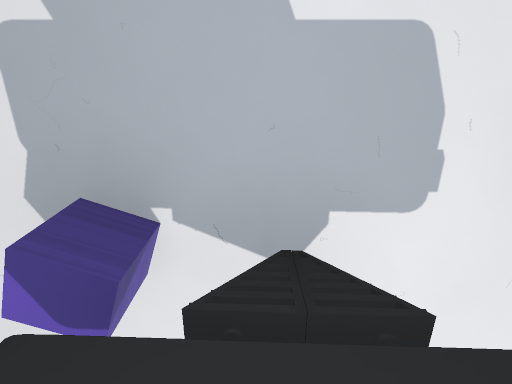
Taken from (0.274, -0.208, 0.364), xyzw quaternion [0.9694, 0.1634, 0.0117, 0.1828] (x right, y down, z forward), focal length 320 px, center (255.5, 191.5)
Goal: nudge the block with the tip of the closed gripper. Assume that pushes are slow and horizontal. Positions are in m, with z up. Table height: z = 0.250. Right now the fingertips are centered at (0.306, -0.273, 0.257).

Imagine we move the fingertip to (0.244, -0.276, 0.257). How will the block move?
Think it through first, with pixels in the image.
The push goes from (290, 265) to (135, 222).
In the image, it goes mostly left.
The center of mass is at (91, 264). Projected to the push's height, it's at (107, 246).
The push's line passes above the center of mass.
Pushing left, above the center of mass, turns it counterclockwise.
Answer: It slides, and turns counterclockwise by about 20° (seen from above).

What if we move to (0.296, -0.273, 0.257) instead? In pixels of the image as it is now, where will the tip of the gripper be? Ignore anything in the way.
(266, 258)

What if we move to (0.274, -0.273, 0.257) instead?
(213, 241)
